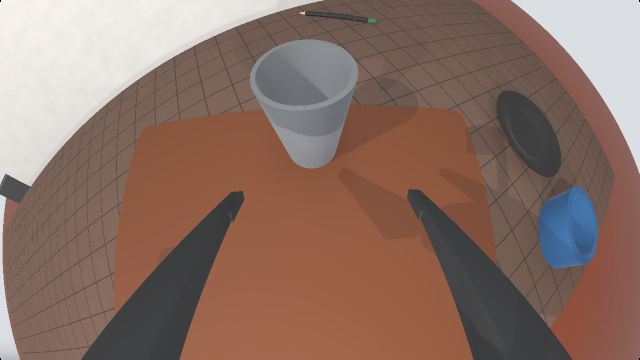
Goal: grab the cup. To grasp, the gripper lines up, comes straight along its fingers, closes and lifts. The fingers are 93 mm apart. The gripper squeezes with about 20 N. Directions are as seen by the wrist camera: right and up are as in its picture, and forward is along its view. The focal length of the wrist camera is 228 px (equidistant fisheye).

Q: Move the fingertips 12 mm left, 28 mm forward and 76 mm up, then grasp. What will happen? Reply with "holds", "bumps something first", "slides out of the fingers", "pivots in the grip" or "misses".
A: holds

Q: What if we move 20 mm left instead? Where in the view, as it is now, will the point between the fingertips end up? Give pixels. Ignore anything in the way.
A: (288, 194)

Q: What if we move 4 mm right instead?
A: (332, 194)

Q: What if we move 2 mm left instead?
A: (321, 194)

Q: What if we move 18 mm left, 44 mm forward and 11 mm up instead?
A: (300, 175)
